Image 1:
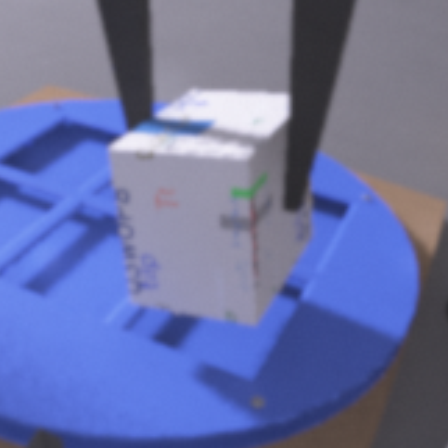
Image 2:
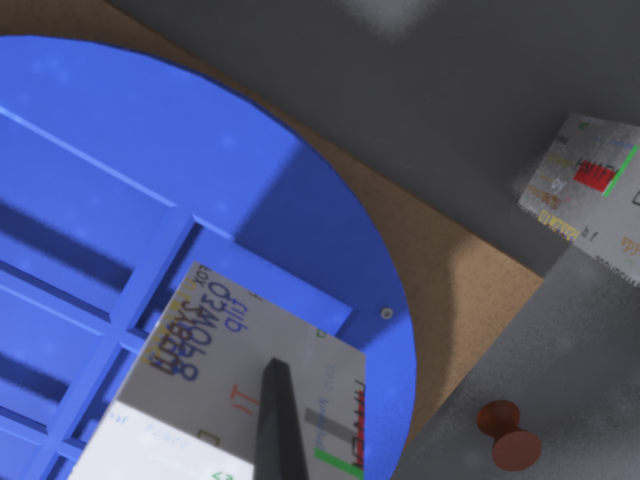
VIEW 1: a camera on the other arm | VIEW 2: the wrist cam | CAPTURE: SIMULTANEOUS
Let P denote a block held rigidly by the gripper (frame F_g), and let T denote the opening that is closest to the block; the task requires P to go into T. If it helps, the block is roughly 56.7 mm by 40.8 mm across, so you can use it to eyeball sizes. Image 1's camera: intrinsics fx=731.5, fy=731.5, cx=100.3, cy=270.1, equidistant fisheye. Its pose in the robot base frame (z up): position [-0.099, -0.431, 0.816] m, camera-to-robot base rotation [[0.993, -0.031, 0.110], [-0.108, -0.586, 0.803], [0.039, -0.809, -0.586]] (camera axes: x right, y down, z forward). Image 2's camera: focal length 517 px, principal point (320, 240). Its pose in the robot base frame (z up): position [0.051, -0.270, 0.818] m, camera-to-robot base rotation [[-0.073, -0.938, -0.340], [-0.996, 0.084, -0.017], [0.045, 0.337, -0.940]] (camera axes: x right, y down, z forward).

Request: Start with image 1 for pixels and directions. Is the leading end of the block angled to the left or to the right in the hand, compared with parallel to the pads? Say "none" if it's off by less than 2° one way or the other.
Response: right
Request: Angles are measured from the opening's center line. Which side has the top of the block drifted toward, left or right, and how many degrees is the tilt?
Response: Left, 12°
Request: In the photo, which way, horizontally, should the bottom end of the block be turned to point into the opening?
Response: Left
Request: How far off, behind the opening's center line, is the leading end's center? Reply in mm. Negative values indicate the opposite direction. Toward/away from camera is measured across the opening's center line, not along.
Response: -4
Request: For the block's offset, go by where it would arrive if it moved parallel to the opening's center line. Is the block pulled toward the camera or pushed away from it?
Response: pulled
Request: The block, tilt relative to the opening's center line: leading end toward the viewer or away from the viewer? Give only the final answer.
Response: toward
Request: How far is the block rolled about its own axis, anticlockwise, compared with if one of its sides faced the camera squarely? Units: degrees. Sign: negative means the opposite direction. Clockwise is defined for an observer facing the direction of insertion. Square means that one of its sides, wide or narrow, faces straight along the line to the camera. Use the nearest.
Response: -24
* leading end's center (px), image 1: (227, 269)
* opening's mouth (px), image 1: (225, 303)
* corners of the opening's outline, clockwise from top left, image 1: (202, 242), (310, 280), (252, 378), (127, 328)
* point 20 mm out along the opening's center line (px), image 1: (233, 254)
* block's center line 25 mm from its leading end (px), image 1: (222, 198)
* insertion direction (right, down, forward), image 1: [-0.04, 0.81, 0.59]
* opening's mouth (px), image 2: (244, 319)
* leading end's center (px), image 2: (250, 352)
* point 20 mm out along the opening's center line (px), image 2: (237, 352)
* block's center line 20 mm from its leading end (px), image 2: (235, 403)
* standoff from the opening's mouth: 17 mm
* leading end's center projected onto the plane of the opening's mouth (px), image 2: (254, 325)
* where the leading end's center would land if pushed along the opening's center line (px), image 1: (220, 309)
